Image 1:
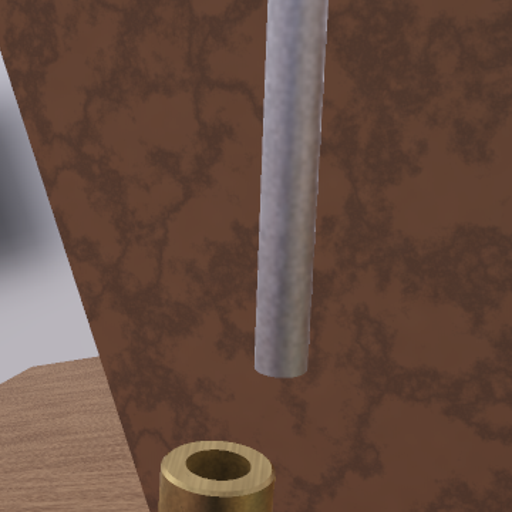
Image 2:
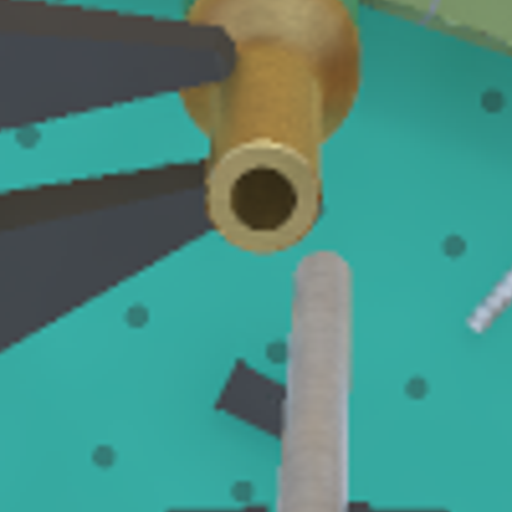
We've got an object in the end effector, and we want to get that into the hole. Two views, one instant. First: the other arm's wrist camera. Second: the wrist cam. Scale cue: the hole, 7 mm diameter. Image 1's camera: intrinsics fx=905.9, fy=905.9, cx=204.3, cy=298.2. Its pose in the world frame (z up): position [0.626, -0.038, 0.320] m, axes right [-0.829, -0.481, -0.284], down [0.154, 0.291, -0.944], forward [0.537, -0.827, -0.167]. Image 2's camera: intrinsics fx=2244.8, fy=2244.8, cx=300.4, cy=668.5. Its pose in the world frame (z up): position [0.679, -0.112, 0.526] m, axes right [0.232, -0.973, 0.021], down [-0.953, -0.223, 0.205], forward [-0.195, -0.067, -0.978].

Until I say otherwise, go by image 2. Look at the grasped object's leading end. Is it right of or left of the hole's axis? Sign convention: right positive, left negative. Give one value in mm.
+6
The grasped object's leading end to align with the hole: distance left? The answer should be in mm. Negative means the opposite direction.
+6
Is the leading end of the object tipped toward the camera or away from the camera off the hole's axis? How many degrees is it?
Away, 2°
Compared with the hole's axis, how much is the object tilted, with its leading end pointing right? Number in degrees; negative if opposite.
+1
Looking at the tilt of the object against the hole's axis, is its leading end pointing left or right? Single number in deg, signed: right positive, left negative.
+1
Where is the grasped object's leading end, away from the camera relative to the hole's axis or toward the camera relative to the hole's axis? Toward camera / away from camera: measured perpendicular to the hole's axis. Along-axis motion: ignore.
Away
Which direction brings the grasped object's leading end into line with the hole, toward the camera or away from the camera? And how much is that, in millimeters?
Toward, 5 mm
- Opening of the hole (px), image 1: (218, 464)
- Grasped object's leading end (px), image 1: (280, 367)
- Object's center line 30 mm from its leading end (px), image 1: (294, 83)
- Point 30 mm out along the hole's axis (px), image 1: (237, 184)
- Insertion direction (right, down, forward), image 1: [-0.06, 0.95, 0.29]
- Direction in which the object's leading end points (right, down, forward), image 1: [-0.02, 0.95, 0.31]
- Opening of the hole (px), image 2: (263, 199)
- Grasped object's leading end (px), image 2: (323, 278)
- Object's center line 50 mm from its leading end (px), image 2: (312, 497)
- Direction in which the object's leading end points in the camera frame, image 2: [0.03, -0.51, 0.86]
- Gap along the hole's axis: 10 mm
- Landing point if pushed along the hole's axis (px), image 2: (322, 242)
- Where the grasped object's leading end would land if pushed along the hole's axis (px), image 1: (273, 447)
